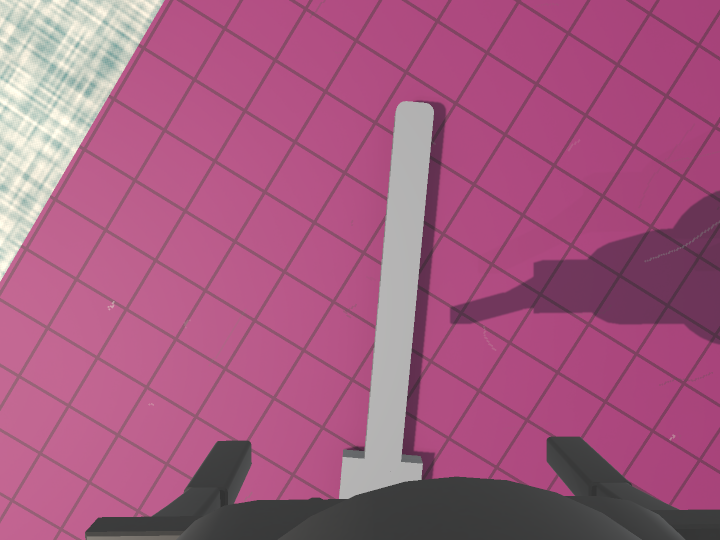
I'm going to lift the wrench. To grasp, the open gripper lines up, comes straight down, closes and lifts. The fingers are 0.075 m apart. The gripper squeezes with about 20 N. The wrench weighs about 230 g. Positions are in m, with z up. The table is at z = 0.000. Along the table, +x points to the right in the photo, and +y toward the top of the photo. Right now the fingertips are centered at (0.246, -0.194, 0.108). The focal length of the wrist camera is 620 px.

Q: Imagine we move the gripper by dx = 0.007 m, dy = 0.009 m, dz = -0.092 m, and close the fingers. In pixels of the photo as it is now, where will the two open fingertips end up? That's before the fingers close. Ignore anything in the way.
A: (308, 350) and (495, 348)

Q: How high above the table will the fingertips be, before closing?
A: 0.016 m

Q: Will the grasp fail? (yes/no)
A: yes

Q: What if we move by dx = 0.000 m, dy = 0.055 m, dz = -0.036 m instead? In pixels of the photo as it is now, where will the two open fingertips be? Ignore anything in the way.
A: (269, 236) and (513, 233)

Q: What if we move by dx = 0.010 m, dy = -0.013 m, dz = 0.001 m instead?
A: (291, 505) and (586, 501)

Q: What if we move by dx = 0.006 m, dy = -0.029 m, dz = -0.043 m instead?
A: (293, 492) and (522, 489)
